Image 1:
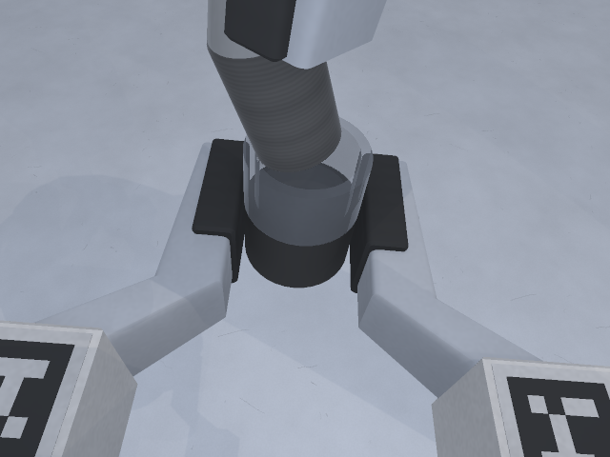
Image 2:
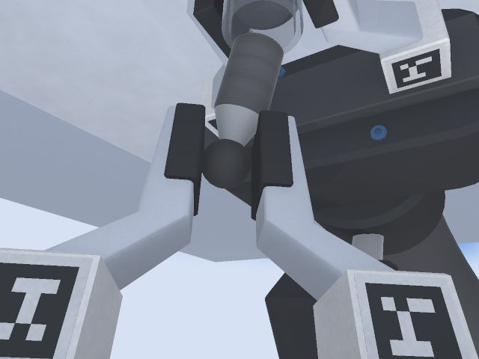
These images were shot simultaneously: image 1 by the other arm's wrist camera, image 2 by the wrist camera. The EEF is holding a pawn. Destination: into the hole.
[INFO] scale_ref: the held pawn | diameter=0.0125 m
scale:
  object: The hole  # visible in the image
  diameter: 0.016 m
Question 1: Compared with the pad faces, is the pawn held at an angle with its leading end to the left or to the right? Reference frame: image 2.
right
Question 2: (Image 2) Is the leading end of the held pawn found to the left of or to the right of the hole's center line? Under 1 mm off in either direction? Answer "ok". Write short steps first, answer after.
Leading end at (259, 48), hole at (262, 30)
Gap along the axis ≈ 3.3 mm
Pushed straight in, it lands at (259, 38)
Its miss has a component of 3.0 px to the left
Scale that way ≈ 4.12 px/mm
Offset = 3.0 / 4.12 = 0.7 mm
So: ok
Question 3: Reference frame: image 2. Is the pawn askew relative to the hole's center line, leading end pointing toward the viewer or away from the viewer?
toward
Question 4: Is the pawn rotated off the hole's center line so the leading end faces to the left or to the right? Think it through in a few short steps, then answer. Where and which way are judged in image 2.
Leading end at (259, 48)
30 mm back along its center line: (225, 163)
If it were straight, that would be at (257, 155)
The difference has a component of 32.8 px to the left
At about 4.64 px/mm, that's 32.8 / 4.64 = 7.1 mm
Its tail end leans asin(7.1 / 30) = 14° that way, so its leading end points to the right
So: right
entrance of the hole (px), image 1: (308, 150)
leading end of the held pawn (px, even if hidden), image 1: (298, 140)
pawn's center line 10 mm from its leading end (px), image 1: (279, 83)
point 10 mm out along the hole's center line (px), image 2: (261, 61)
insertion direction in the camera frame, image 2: [0.04, -0.90, 0.44]
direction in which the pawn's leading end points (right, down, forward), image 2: [0.26, -0.94, 0.21]
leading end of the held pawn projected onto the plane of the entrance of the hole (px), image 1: (296, 157)
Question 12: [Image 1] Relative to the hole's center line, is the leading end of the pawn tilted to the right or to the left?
right
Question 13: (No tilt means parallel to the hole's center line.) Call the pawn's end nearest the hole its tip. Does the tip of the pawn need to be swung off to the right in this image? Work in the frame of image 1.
No.
